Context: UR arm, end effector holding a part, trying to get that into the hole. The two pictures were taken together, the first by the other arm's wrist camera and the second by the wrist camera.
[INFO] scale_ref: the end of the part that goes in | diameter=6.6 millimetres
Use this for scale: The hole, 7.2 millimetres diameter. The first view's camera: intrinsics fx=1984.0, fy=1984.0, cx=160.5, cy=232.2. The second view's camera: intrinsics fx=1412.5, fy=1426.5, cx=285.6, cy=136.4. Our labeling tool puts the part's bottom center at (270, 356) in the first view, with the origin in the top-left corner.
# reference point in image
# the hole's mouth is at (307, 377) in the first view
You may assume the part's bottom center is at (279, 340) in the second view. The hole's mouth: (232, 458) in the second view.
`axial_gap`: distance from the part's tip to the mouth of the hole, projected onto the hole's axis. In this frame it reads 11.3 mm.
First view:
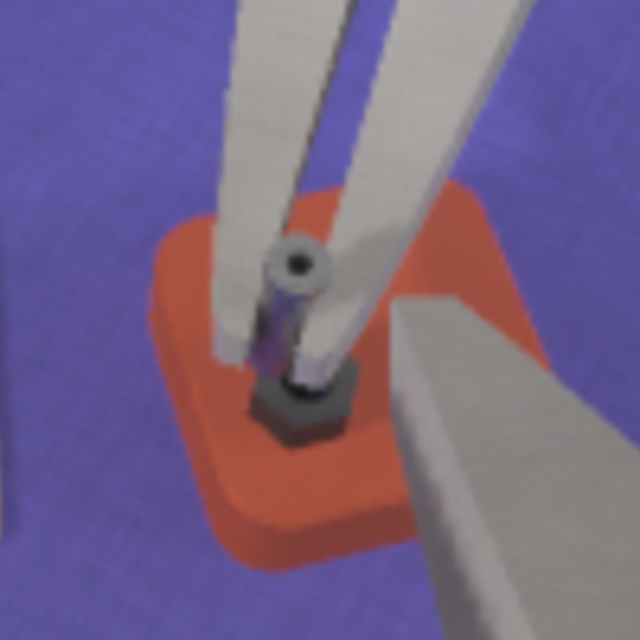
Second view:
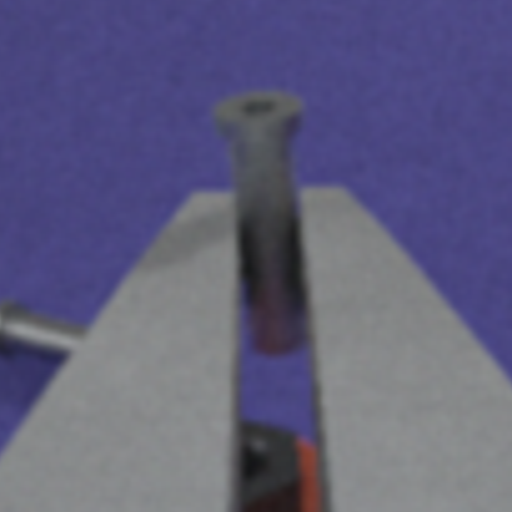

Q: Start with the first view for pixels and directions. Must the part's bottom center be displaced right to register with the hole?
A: Yes

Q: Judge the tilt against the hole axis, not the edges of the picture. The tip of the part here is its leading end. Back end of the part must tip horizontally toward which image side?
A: Left

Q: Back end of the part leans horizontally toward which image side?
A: Right

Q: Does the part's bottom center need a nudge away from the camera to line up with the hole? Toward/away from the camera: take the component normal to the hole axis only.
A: Yes
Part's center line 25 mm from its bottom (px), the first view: (297, 269)
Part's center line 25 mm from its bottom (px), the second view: (259, 120)
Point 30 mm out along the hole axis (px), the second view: (215, 200)
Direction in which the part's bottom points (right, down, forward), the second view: [0.08, 0.92, 0.37]
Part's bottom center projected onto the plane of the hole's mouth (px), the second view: (283, 431)
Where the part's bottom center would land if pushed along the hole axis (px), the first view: (262, 392)

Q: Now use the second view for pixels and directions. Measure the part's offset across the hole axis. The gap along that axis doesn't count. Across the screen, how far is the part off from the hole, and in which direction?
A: 5.7 mm to the right
